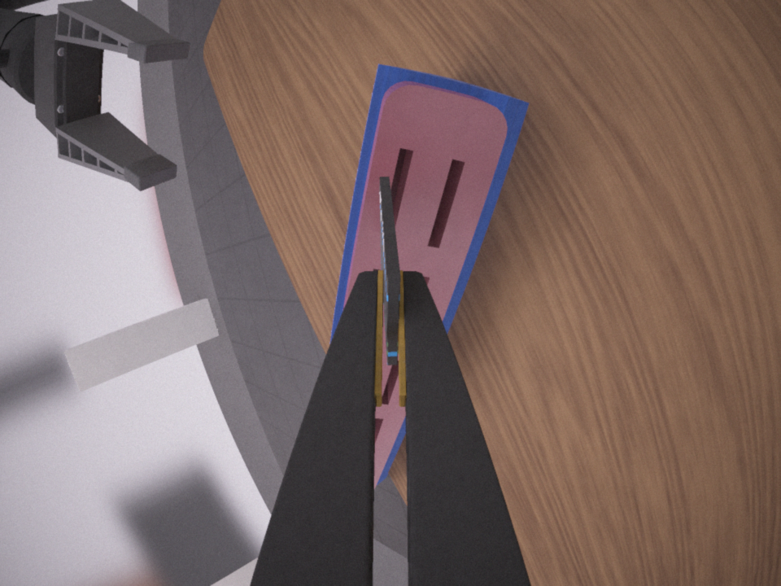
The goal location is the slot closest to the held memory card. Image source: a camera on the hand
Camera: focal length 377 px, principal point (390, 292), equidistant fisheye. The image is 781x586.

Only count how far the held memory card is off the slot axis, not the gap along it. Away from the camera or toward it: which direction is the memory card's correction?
Toward the camera.
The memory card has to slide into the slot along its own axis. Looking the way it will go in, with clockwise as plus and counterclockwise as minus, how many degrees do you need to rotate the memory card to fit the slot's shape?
+12°
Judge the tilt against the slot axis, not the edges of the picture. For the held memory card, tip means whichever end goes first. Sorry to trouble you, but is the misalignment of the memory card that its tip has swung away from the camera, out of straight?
No
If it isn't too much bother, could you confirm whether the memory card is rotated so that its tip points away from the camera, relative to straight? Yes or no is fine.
No
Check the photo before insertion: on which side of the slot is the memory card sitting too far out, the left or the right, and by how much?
The left, 3 mm
